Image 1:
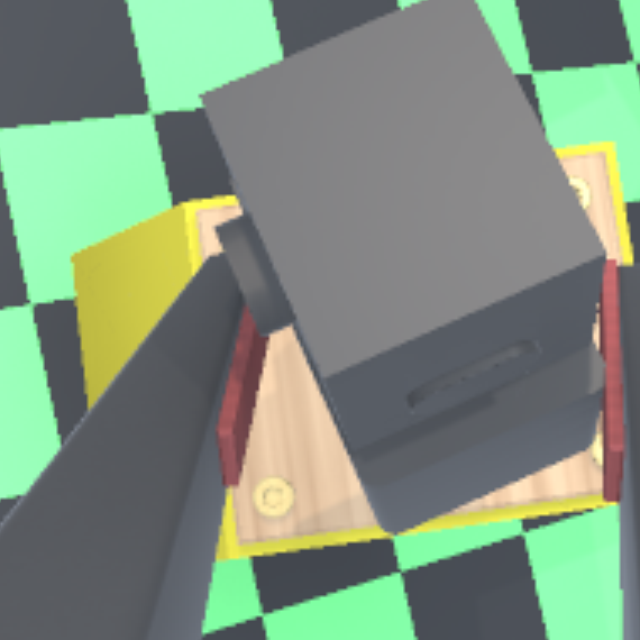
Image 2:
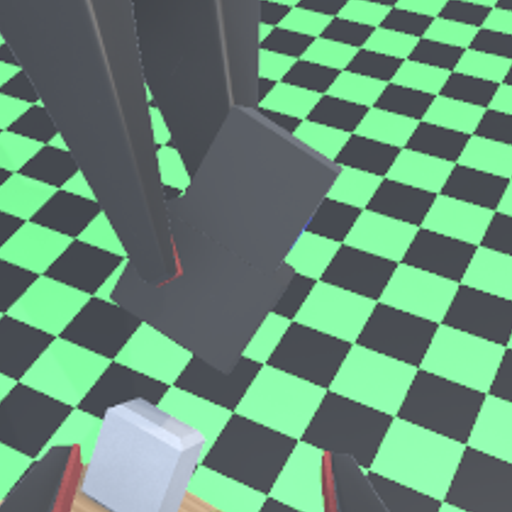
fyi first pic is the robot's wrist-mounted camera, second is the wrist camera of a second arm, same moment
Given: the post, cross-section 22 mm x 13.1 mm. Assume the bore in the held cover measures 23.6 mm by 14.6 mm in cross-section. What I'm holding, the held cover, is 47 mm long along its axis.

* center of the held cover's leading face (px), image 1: [426, 348]
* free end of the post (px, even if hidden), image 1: [420, 336]
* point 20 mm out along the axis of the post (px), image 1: [421, 320]
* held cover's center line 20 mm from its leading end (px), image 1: [415, 285]
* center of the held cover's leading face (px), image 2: [179, 325]
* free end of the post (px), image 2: [159, 417]
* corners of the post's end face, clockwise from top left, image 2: [120, 404], [139, 397], [198, 430], [180, 438]
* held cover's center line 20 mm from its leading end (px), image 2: [223, 251]
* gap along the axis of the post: 23.1 mm
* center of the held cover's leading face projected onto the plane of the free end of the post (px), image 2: [149, 411]
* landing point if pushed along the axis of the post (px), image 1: [424, 363]
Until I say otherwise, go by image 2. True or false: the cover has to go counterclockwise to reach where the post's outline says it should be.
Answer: False.
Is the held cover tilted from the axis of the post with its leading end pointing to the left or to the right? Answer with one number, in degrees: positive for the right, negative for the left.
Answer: -11.3
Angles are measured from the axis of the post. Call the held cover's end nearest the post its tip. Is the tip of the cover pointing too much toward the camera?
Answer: No
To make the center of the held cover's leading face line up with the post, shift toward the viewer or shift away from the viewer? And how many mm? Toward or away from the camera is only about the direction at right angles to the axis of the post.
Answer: 1.3 mm toward
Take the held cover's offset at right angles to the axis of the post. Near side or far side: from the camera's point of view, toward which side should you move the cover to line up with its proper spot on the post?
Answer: Near side
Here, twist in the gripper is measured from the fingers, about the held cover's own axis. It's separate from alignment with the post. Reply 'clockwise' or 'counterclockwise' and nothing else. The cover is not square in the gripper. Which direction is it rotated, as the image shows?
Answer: counterclockwise
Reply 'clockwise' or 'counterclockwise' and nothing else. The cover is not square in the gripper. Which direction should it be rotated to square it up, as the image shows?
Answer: clockwise
